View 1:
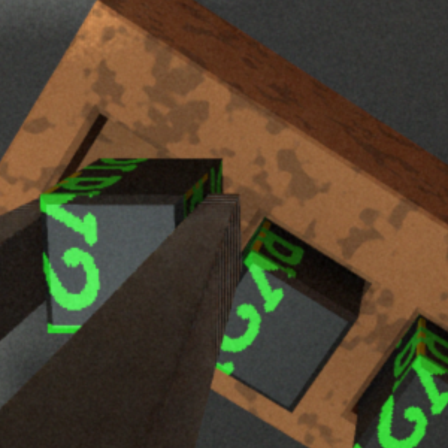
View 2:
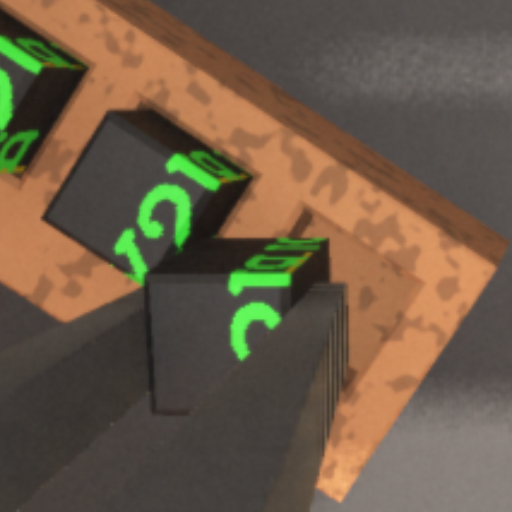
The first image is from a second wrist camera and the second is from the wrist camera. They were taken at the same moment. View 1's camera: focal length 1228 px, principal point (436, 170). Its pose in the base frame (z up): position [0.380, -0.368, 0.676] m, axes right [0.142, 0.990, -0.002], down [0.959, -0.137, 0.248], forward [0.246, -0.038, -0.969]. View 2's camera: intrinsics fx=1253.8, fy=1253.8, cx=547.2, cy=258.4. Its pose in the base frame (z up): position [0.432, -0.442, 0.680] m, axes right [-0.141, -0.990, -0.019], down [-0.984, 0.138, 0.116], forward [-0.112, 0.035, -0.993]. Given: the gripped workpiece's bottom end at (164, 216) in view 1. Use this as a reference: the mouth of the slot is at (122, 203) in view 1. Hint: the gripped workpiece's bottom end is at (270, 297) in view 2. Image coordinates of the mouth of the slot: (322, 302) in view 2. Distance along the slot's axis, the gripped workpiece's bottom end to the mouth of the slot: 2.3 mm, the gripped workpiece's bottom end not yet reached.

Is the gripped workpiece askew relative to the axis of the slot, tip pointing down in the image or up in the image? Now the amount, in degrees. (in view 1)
Down, 4 degrees
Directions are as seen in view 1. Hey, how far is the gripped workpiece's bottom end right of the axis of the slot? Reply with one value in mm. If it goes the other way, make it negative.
+5.5
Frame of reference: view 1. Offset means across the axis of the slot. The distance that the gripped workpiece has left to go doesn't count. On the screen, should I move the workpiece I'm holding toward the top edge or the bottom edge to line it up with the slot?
top
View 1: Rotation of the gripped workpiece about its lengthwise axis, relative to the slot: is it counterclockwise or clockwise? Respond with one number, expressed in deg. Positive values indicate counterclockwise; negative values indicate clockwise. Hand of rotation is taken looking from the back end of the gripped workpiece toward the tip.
+34
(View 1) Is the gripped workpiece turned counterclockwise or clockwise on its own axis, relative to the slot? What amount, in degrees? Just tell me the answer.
Counterclockwise, 34 degrees
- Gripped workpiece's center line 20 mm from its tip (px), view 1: (119, 260)
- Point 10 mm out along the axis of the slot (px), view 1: (99, 228)
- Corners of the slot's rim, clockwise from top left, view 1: (97, 114), (212, 186), (145, 290), (32, 221)
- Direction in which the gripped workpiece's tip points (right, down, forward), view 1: [0.01, -0.18, 0.98]
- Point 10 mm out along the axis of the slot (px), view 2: (304, 316)
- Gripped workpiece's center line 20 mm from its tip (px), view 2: (224, 341)
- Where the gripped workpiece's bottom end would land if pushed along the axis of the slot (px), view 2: (275, 294)
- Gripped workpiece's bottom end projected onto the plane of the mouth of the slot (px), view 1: (169, 211)
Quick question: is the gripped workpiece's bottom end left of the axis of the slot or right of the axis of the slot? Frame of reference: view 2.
Left
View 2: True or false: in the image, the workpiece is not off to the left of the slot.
False
